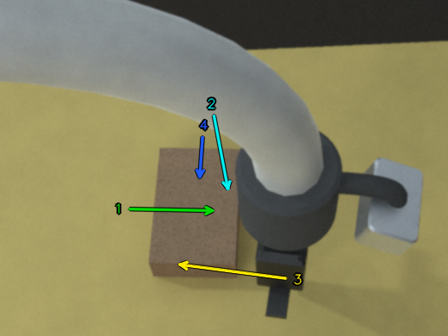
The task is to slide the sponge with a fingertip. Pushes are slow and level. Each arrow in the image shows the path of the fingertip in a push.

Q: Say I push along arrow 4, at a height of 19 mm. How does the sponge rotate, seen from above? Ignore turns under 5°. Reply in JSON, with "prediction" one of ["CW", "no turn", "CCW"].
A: {"prediction": "no turn"}
